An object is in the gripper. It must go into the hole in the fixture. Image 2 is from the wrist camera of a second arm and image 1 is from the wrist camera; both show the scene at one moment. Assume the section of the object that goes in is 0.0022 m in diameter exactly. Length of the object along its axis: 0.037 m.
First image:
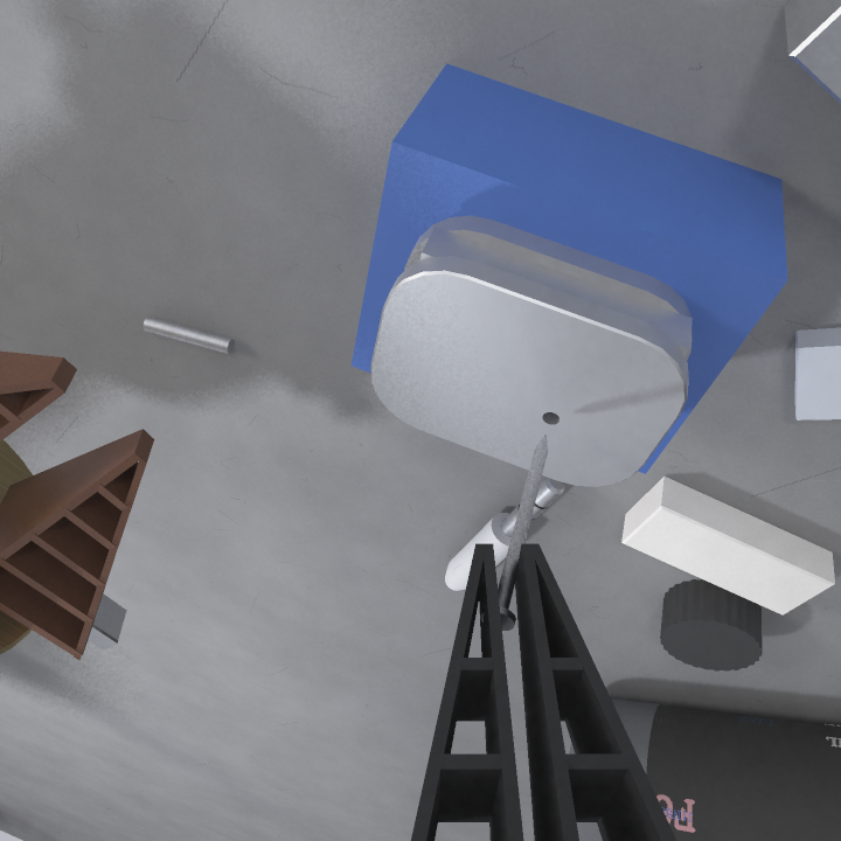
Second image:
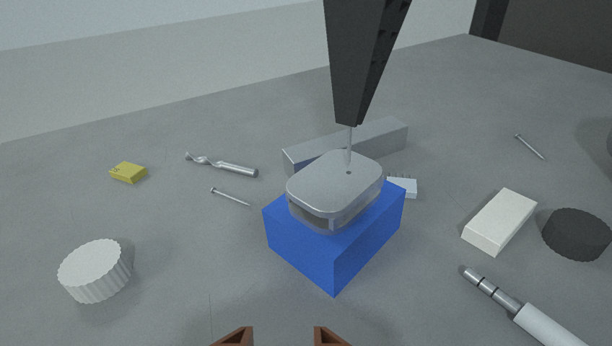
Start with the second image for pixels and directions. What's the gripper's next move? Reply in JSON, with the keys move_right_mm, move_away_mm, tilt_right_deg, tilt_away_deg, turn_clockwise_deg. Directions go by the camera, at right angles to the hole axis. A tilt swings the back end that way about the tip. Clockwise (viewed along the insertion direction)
{"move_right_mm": 0.3, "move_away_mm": 0.1, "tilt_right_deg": 0, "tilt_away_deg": 0, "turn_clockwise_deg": 0}
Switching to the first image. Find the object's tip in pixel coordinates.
(545, 435)
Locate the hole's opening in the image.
(551, 418)
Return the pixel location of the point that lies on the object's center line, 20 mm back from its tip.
(521, 527)
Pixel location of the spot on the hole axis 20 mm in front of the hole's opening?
(529, 505)
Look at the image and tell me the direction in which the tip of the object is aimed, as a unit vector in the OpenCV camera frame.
[0.29, -0.70, 0.66]
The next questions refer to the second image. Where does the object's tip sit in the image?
(348, 166)
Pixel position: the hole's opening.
(348, 172)
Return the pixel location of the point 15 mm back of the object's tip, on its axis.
(349, 143)
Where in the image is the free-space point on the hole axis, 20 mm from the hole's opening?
(349, 142)
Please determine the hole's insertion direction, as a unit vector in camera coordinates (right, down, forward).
[0.05, 0.78, 0.62]
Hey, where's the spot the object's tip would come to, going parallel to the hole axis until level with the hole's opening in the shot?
(348, 172)
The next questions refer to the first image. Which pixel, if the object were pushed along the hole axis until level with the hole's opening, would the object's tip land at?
(549, 417)
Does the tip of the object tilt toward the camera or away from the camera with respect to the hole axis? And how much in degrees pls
0.0 deg
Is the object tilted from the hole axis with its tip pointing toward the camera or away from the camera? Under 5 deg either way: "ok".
ok
